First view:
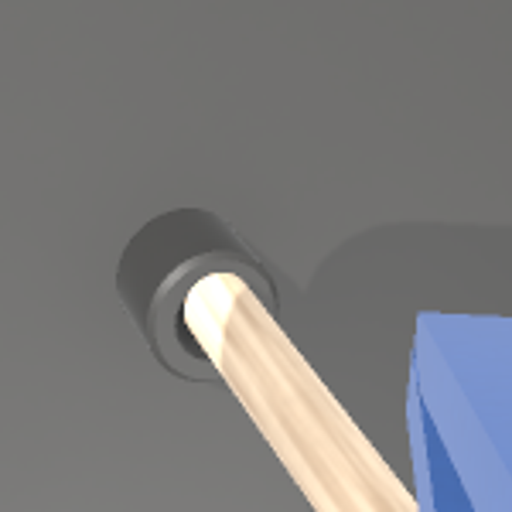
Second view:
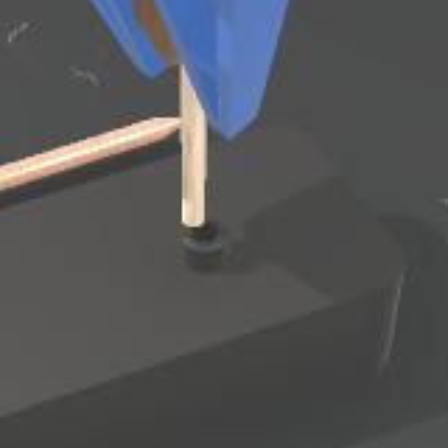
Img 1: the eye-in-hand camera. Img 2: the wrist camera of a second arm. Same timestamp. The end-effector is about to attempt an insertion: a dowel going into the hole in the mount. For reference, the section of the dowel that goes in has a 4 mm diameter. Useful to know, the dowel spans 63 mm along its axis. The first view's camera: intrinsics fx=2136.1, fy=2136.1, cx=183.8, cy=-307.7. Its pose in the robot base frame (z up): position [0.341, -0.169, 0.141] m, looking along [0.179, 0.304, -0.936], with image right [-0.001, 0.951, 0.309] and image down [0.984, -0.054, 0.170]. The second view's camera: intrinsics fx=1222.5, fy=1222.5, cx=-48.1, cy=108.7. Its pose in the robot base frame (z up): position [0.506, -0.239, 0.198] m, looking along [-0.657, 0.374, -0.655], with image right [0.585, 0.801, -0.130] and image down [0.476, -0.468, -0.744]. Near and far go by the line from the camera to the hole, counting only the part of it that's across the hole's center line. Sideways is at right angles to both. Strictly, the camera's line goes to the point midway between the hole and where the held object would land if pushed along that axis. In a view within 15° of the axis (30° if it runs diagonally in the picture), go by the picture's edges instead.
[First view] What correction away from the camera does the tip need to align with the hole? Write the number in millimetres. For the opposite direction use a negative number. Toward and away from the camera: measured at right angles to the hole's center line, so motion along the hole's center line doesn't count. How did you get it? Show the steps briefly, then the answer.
The first view: tip at (217, 306), hole at (215, 320)
The second view: tip at (193, 218), hole at (204, 232)
Let g be the gap along the axis, d the offset away from the first view's camera, and s the offset to the right in the first view
s ≈ 0.5 mm
In the first view it looks -0.5 mm out along the axis: 0.53 g + 0.85 d = -0.5
In the second view it looks 2.4 mm out along the axis: 0.68 g - 0.15 d + 0.72 s = 2.4
Solving: g = 2.5 mm, d = -2.2 mm
=> 2.2

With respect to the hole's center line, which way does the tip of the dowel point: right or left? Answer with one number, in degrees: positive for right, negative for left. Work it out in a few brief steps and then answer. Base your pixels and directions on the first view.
Tip at (217, 306)
20 mm back along its center line: (352, 489)
If it were straight, that would be at (352, 489)
The difference has a component of 0.0 px left
At about 21.16 px/mm, that's 0.0 / 21.16 = 0.0 mm
Its back end leans asin(0.0 / 20) = 0° that way
=> 0

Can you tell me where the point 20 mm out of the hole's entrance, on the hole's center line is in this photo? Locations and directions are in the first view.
(346, 500)

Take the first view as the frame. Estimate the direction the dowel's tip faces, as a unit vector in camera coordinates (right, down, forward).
[-0.31, -0.17, 0.94]

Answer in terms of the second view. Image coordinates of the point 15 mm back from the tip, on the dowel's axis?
(193, 158)

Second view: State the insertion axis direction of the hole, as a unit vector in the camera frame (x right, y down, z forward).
[0.13, 0.74, 0.66]

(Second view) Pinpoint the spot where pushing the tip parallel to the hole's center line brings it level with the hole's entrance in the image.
(193, 228)

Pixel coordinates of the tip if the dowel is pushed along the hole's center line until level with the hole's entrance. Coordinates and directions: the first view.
(204, 287)

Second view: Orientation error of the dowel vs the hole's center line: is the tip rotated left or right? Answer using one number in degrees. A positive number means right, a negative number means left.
0
